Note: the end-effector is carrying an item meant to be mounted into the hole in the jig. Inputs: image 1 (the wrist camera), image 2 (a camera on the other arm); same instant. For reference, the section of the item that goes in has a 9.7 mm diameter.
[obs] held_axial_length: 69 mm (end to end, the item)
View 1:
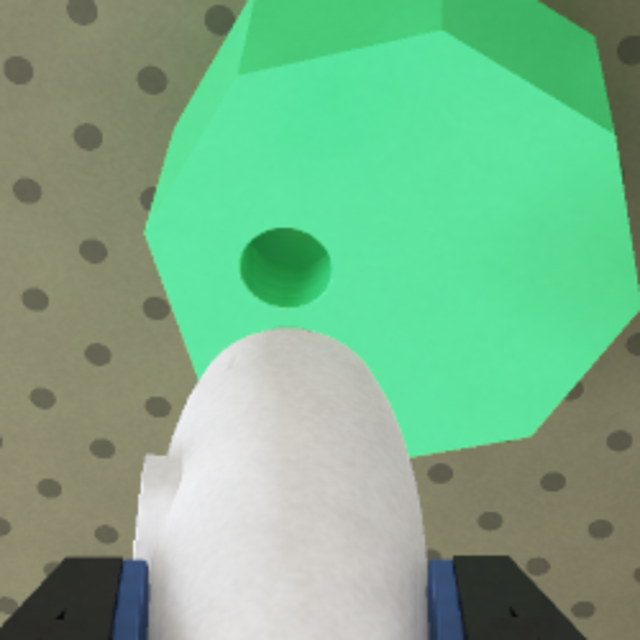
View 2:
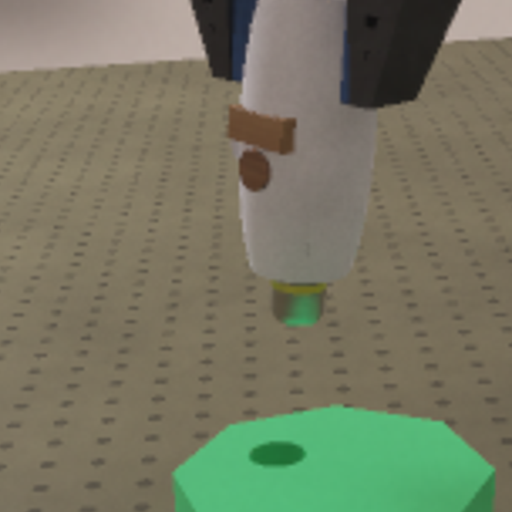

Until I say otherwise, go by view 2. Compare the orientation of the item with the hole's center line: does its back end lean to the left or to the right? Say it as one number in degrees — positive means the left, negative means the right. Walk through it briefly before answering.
Tip at (297,318)
50 mm back along its center line: (313,27)
If it were straight, that would be at (284,28)
The difference has a component of 28.9 px to the right
At about 6.17 px/mm, that's 28.9 / 6.17 = 4.7 mm
Its back end leans asin(4.7 / 50) = 5° that way, so its tip points to the left
Answer: -5

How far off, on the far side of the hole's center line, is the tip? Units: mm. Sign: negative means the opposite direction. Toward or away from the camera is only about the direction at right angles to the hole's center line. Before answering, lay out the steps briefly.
View 2: tip at (297,318), hole at (277,453)
View 1: tip at (288,359), hole at (286,269)
Let g be the gap along the axis, d the offset away from view 2's camera, and s the offset to the right in view 2
s ≈ 4.8 mm
In view 2 it looks 24.1 mm out along the axis: 0.9 g + 0.44 d = 24.1
In view 1 it looks 8.8 mm out along the axis: 0.51 g - 0.56 d - 0.65 s = 8.8
Solving: g = 25.7 mm, d = 2.1 mm
Answer: 2.1

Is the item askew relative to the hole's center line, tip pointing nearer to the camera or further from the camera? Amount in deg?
0°
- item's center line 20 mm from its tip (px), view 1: (288,472)
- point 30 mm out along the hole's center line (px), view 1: (264,422)
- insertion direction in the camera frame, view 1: [0.05, -0.62, 0.78]
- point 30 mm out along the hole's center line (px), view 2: (269,300)
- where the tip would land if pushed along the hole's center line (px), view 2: (303,447)
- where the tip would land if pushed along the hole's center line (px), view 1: (304,232)

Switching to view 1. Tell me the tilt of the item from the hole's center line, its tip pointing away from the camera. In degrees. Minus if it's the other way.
4

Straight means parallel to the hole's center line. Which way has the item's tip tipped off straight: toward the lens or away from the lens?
Away from the lens, by 4°.
